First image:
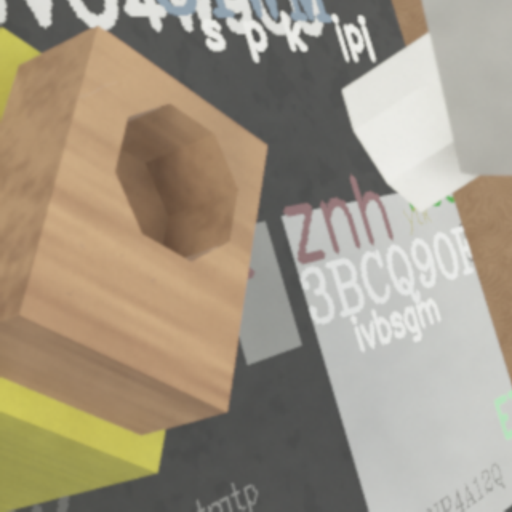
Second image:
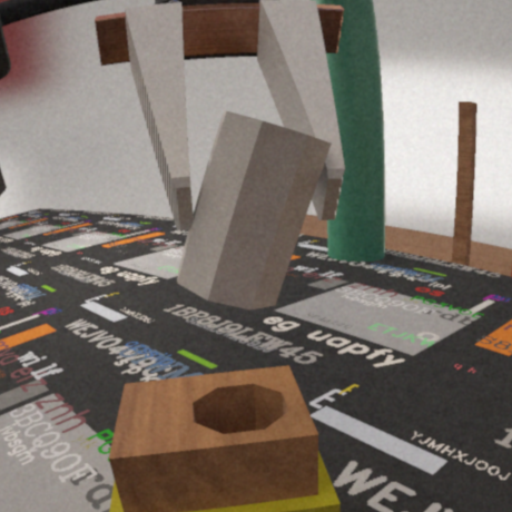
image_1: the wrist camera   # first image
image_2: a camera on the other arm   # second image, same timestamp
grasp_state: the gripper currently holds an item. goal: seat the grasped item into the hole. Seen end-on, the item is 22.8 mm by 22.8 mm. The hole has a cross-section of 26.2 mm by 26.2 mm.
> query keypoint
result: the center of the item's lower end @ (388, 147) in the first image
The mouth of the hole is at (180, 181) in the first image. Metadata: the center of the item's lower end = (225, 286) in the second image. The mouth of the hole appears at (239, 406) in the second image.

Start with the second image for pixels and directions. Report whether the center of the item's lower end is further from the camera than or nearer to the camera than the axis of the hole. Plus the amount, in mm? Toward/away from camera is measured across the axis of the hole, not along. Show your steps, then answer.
The second image: tip at (225, 286), hole at (239, 406)
The first image: tip at (388, 147), hole at (180, 181)
Let g be the gap along the axis, d the offset away from the second image's camera, and s the offset to the right in the second image
s ≈ -1.0 mm
In the second image it looks 27.9 mm out along the axis: 0.87 g + 0.5 d = 27.9
In the first image it looks 31.8 mm out along the axis: 0.75 g - 0.45 d + 0.49 s = 31.8
Solving: g = 37.4 mm, d = -9.4 mm
So: Nearer, 9.4 mm
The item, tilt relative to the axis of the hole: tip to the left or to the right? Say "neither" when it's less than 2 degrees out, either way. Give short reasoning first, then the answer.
Tip at (225, 286)
30 mm back along its center line: (264, 162)
If it were straight, that would be at (217, 157)
The difference has a component of 46.8 px to the right
At about 4.65 px/mm, that's 46.8 / 4.65 = 10.1 mm
Its back end leans asin(10.1 / 30) = 20° that way, so its tip points to the left
So: Left
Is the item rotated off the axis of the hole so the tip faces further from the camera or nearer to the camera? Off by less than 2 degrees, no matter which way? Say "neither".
Further
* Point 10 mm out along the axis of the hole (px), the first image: (223, 163)
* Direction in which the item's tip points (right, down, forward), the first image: [-0.83, 0.53, 0.17]
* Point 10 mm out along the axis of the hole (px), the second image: (236, 374)
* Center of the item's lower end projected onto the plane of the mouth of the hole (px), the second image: (237, 424)
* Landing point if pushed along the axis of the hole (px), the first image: (217, 212)
